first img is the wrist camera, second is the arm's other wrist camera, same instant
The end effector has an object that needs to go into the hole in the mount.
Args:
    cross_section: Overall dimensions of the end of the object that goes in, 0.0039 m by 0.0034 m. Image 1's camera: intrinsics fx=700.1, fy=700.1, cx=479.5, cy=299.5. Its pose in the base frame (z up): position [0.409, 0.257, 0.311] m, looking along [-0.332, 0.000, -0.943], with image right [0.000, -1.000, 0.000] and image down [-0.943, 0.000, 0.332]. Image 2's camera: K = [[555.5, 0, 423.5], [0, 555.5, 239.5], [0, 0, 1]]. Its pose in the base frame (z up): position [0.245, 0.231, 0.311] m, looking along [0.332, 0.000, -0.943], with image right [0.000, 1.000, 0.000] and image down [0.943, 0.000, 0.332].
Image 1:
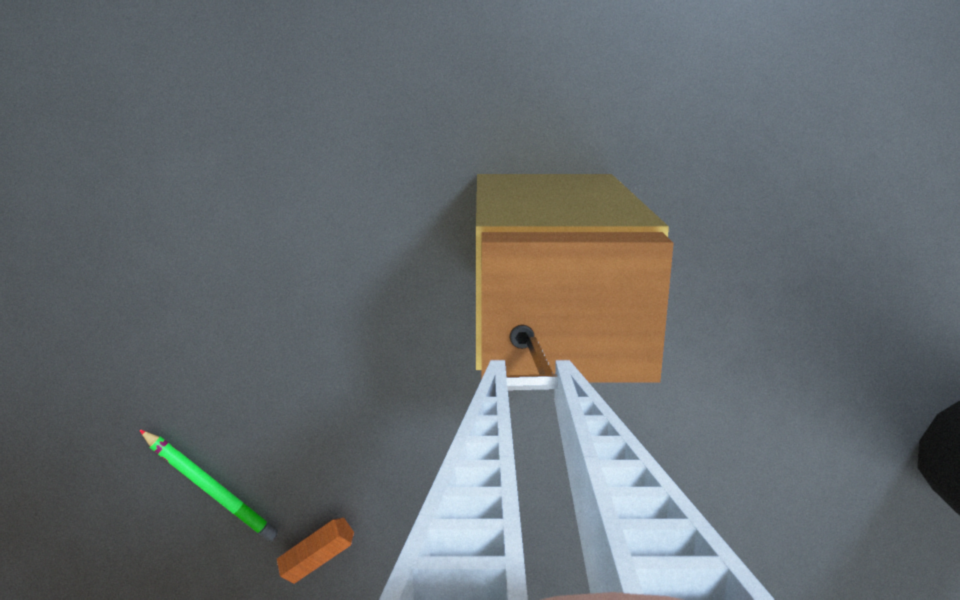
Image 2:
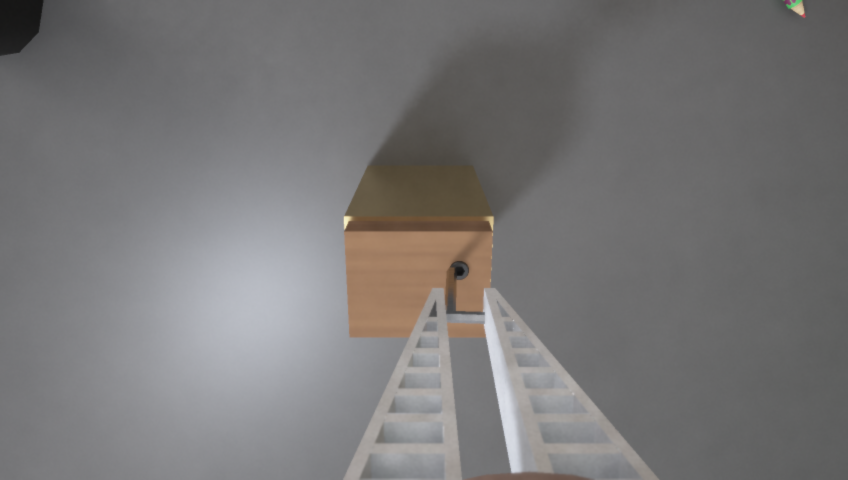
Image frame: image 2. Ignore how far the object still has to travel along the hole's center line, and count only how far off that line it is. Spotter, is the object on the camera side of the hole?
Yes
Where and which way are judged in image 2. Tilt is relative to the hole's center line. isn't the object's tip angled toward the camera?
yes
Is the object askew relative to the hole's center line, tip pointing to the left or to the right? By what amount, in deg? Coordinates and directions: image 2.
Right, 4.4°
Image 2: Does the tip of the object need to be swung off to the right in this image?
No.
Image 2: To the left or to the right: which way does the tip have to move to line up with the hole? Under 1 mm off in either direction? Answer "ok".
Right
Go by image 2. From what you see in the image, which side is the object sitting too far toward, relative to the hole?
The left
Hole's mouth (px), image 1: (522, 337)
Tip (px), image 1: (532, 342)
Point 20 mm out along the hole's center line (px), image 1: (526, 365)
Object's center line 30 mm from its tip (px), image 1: (548, 377)
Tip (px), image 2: (451, 270)
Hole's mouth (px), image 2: (459, 271)
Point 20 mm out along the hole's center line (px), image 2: (462, 293)
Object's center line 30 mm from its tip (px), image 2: (449, 312)
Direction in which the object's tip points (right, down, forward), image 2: [0.07, -0.41, 0.91]
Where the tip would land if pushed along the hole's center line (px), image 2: (451, 269)
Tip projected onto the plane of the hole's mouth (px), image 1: (531, 340)
